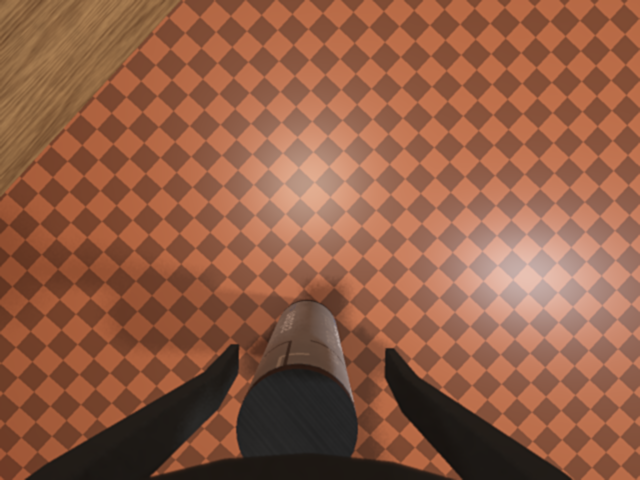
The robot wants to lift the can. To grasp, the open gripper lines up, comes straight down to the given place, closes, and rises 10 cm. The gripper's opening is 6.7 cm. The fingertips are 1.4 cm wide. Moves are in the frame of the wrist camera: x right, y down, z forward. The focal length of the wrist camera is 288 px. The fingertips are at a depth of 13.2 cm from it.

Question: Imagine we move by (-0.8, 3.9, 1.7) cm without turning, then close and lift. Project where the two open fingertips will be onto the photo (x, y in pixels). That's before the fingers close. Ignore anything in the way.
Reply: (232, 421) and (361, 424)

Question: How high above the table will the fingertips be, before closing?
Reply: 10.9 cm

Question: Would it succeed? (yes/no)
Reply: yes
